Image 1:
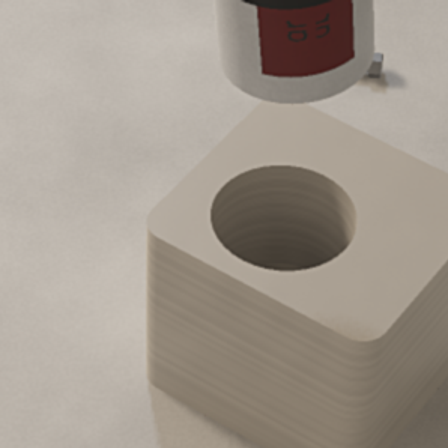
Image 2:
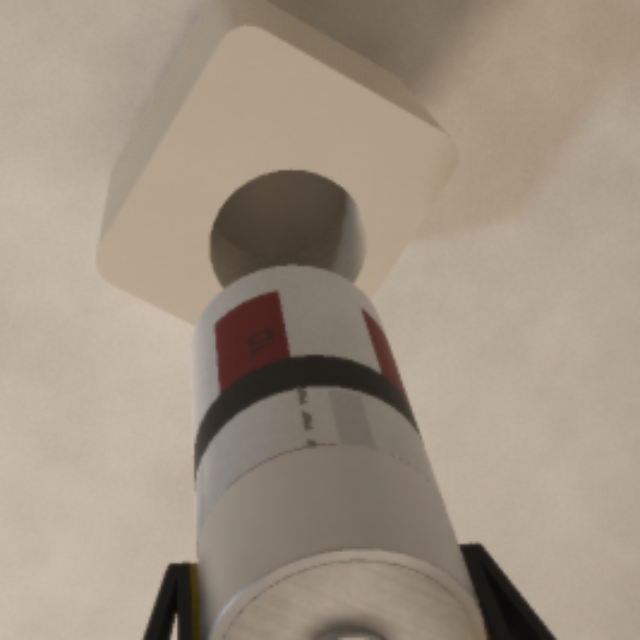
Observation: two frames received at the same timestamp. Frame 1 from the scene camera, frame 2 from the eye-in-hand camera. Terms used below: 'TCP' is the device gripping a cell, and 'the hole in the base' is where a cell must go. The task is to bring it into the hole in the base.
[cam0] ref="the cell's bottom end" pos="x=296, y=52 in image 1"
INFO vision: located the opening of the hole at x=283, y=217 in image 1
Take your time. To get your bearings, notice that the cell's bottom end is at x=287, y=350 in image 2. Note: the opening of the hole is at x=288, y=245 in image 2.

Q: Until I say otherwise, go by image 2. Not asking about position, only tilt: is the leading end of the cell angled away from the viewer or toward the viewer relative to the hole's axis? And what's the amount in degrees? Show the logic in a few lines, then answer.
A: If it were straight, the cell would be seen about 29° from end-on
It's seen about 35° from end-on
Its back end leans 35 - 29 = 6° away from the viewer, so its leading end points toward the viewer
So: 6° toward
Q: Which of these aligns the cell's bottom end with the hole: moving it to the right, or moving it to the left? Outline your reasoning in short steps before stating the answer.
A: Leading end at x=287, y=350, hole at x=288, y=245
Gap along the axis ≈ 44.5 mm
Pushed straight in, it lands at x=264, y=246
Its miss has a component of 23.3 px to the left
Scale that way ≈ 4.76 px/mm
Offset = 23.3 / 4.76 = 4.9 mm
So: right
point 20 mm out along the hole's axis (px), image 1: x=288, y=153
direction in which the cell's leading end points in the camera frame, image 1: [0.06, 0.62, 0.78]
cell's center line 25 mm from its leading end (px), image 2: x=306, y=450
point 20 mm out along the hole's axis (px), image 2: x=300, y=286
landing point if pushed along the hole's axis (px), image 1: x=284, y=201
